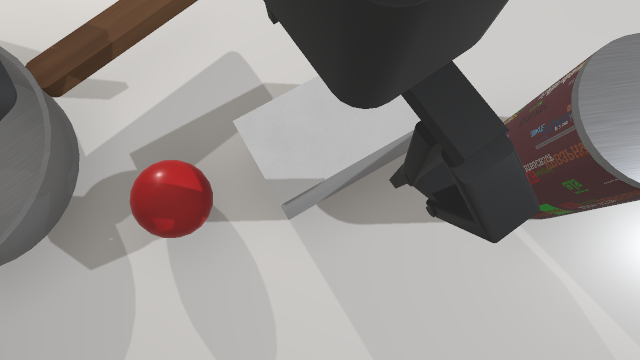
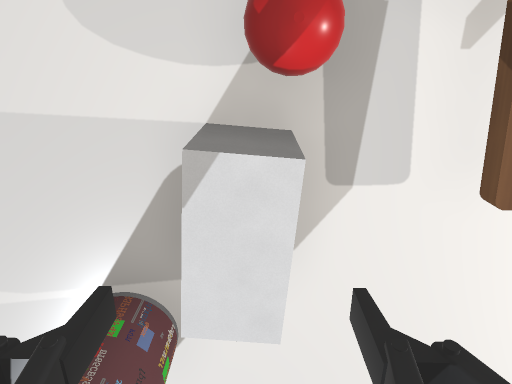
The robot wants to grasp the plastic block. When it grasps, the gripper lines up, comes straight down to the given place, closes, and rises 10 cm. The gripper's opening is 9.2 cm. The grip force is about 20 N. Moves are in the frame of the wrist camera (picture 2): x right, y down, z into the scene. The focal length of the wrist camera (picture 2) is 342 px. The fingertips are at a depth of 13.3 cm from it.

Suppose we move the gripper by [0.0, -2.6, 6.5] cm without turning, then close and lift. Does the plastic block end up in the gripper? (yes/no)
yes

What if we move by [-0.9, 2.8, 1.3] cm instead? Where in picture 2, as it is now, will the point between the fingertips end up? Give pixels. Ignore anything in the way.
[212, 359]

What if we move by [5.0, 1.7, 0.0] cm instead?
[360, 347]

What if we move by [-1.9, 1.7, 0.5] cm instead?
[186, 341]

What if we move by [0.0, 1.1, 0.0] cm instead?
[232, 332]
